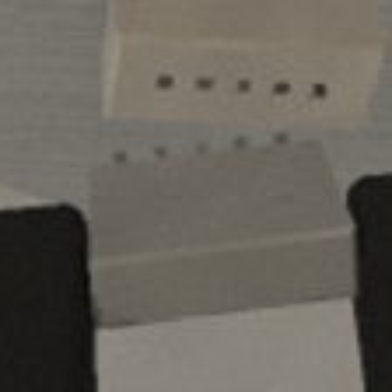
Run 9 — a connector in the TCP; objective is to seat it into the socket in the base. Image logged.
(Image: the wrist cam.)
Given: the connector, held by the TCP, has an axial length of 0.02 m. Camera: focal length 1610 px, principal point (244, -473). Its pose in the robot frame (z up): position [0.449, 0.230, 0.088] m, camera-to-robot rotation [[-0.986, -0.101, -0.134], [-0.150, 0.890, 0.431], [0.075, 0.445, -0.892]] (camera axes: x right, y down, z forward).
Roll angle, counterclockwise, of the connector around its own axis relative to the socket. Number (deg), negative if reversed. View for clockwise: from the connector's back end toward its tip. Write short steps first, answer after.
Across its tip, its midline runs from (114, 158) to (286, 137)
Matched to the socket, that would run from (114, 141) to (286, 154)
So it's rolled about 11° counterclockwise
Answer: 11
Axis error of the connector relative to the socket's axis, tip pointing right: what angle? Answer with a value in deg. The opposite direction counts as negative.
-3
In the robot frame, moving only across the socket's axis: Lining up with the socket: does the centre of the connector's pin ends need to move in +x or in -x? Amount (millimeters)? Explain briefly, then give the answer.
Move right ≈ 3.1 mm, along [-0.98, -0.20, 0.00]
Move away from the camera ≈ -1.6 mm, along [-0.20, 0.98, 0.00]
x: 3.1 × -0.98 + -1.6 × -0.2 = -2.7 mm
Answer: -x, 2.7 mm
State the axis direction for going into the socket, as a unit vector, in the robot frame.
[0.00, 0.00, -1.00]
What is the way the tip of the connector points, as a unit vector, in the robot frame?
[-0.05, 0.48, -0.87]
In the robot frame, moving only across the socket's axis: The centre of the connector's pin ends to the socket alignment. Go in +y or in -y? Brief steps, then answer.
Move right ≈ 3.1 mm, along [-0.98, -0.20, 0.00]
Move away from the camera ≈ -1.6 mm, along [-0.20, 0.98, 0.00]
y: 3.1 × -0.2 + -1.6 × 0.98 = -2.2 mm
Answer: -y
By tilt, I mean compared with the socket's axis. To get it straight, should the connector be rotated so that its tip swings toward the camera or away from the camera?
Toward the camera
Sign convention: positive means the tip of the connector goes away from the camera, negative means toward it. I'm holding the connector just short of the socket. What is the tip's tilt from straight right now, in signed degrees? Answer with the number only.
29
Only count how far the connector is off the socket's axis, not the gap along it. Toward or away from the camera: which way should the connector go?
Toward the camera
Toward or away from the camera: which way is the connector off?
Away from the camera
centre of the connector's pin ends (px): (200, 147)
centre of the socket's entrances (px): (244, 88)
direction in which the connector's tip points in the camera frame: [-0.09, 0.05, 0.99]
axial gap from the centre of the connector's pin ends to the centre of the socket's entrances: 3.1 mm
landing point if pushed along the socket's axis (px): (198, 110)
